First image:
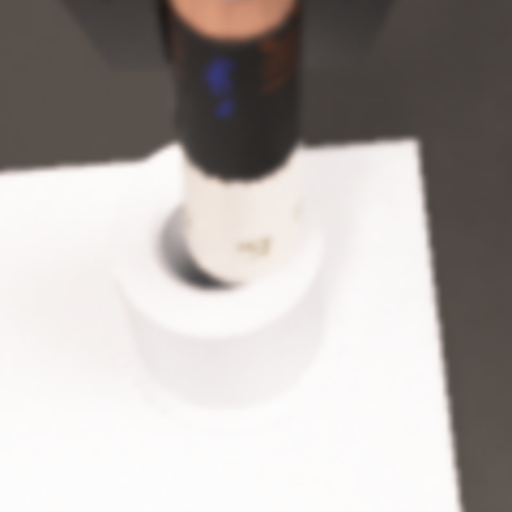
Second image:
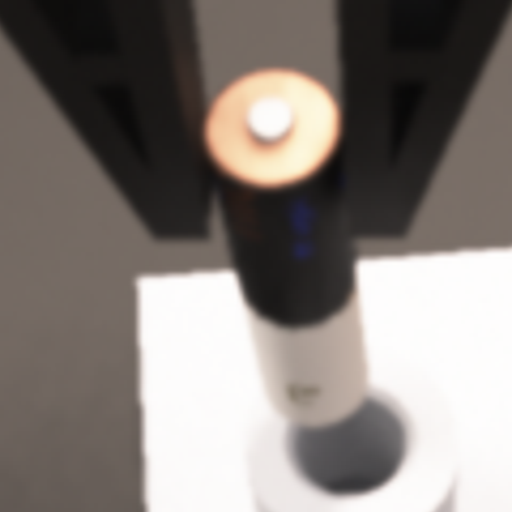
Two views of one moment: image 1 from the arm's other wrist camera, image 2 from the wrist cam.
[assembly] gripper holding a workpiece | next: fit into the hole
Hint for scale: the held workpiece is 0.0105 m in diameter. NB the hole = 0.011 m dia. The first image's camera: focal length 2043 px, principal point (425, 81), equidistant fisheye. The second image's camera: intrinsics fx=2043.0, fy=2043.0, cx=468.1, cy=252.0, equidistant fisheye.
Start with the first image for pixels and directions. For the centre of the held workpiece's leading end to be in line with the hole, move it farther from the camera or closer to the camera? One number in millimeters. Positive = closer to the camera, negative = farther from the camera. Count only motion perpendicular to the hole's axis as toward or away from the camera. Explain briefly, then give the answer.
The first image: lower end at (242, 231), hole at (215, 234)
The second image: lower end at (315, 376), hole at (350, 441)
Let g be the gap along the axis, d the offset away from the first image's camera, and s the offset to the right in the first image
s ≈ 2.6 mm
In the first image it looks -0.1 mm out along the axis: 0.41 g + 0.91 d - 0.01 s = -0.1
In the second image it looks 6.2 mm out along the axis: 0.41 g - 0.91 d - 0.09 s = 6.2
Solving: g = 7.8 mm, d = -3.6 mm
So: -3.6
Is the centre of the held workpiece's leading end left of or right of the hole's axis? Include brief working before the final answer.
Lower end at (242, 231), hole at (215, 234)
Gap along the axis ≈ 7.8 mm
Pushed straight in, it lands at (247, 264)
Its miss has a component of 27.3 px right
Scale that way ≈ 10.36 px/mm
Offset = 27.3 / 10.36 = 2.6 mm
So: Right
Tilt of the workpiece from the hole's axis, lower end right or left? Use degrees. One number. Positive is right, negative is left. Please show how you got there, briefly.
Lower end at (242, 231)
30 mm back along its center line: (236, 74)
If it were straight, that would be at (223, 78)
The difference has a component of 13.8 px right
At about 12.56 px/mm, that's 13.8 / 12.56 = 1.1 mm
Its top leans asin(1.1 / 30) = 2° that way, so its lower end points left
So: -2
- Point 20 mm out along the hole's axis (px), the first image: (200, 142)
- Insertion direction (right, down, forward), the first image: [-0.03, 0.47, 0.88]
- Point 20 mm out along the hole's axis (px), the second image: (345, 348)
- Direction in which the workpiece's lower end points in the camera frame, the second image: [0.01, 0.47, 0.88]
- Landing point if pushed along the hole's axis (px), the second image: (318, 411)
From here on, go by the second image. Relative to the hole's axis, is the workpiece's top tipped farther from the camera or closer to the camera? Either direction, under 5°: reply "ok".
ok
